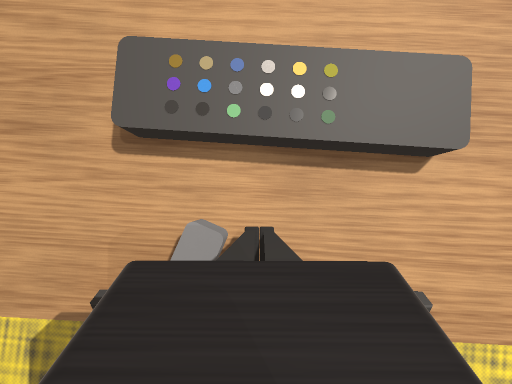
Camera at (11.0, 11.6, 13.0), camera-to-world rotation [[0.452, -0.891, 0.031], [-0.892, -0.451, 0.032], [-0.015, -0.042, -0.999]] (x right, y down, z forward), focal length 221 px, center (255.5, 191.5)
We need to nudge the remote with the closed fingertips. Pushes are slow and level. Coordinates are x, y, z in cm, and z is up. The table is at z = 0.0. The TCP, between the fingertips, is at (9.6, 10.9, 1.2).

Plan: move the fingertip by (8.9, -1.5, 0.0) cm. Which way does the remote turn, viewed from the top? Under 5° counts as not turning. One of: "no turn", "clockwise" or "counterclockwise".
counterclockwise

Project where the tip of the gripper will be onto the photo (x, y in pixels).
(357, 96)

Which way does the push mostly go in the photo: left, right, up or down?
up

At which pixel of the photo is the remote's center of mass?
(287, 99)

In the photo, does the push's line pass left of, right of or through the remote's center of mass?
Right of it

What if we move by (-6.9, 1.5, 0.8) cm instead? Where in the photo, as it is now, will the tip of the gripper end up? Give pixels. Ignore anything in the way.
(167, 347)
